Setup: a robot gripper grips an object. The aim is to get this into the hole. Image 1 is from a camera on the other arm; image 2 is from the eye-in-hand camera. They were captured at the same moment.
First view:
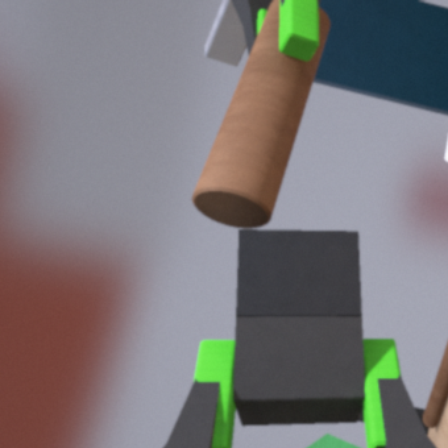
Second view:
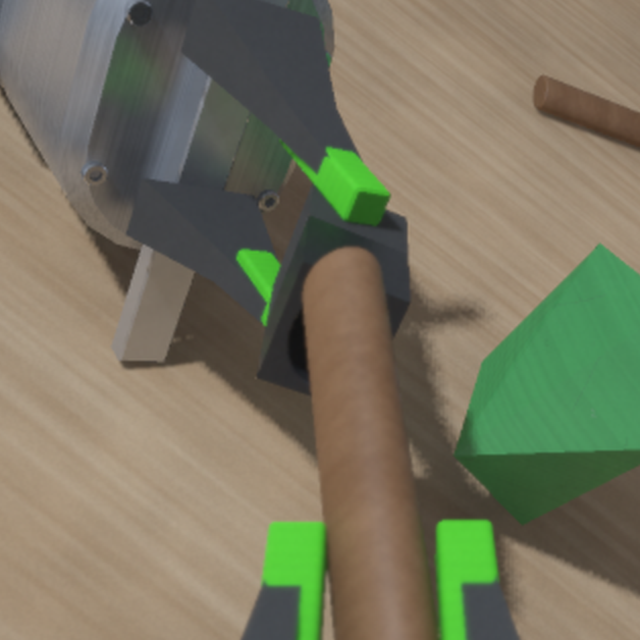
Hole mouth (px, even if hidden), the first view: (299, 252)
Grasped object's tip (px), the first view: (231, 210)
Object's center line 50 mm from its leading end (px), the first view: (284, 60)
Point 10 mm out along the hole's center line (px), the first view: (299, 209)
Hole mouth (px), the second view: (332, 340)
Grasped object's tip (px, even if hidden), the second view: (342, 286)
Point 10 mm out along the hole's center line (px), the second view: (329, 373)
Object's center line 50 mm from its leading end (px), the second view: (377, 567)
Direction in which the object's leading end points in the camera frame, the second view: [-0.19, -0.78, 0.60]
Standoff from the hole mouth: 8 mm
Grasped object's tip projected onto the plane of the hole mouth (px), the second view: (343, 263)
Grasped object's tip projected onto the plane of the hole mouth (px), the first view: (229, 243)

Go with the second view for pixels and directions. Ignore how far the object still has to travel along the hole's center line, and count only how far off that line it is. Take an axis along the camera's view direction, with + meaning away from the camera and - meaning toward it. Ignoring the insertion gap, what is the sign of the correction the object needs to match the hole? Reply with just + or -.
+

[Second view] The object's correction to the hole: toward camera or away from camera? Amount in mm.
Away from camera, 14 mm.

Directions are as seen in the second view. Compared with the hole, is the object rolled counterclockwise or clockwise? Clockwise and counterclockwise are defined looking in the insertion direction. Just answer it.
Counterclockwise

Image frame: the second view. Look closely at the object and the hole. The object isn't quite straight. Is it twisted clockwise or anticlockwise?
anticlockwise

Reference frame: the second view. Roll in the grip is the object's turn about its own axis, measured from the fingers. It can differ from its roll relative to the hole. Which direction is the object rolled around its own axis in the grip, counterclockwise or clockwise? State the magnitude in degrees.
Clockwise, 19 degrees

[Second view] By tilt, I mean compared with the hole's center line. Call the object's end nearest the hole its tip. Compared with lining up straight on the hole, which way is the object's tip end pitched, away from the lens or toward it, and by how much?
Toward the lens, 15°

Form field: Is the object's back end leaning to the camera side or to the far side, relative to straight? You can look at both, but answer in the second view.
The back end leans 15° to the far side.

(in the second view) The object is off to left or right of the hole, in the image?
Right

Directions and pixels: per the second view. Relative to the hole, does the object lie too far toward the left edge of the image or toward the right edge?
It lies too far toward the right edge.

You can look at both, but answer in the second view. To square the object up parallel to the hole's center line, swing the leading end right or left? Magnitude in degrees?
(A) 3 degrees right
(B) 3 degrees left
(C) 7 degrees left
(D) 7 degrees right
D

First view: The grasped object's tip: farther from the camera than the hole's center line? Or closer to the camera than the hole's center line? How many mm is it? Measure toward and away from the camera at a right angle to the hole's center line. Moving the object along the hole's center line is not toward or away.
Closer, 2 mm

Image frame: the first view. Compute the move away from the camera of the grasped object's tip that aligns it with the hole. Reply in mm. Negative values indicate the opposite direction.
2
